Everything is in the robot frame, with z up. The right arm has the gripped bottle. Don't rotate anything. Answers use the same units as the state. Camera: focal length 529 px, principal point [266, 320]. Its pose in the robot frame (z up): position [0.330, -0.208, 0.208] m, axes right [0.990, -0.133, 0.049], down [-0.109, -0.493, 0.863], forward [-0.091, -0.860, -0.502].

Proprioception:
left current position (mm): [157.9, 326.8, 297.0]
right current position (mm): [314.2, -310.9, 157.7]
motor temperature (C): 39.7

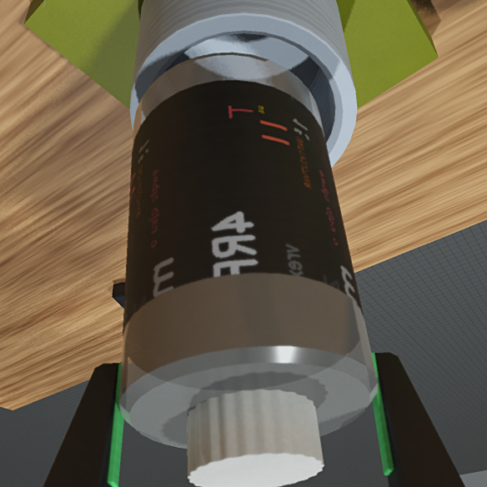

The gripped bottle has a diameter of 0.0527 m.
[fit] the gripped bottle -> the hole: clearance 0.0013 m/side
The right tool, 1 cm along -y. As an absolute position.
[314.2, -320.9, 157.7]
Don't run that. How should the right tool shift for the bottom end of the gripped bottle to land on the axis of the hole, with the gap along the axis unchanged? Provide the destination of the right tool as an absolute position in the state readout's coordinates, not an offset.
[318.3, -316.3, 157.7]
